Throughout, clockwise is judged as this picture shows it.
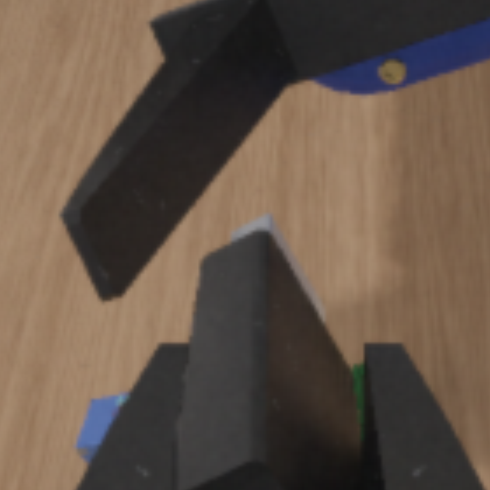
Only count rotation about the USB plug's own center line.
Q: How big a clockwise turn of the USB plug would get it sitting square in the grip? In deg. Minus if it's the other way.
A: 28
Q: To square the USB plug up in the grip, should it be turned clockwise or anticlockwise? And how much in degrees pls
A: clockwise, 28 deg
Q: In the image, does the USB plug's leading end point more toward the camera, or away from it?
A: away
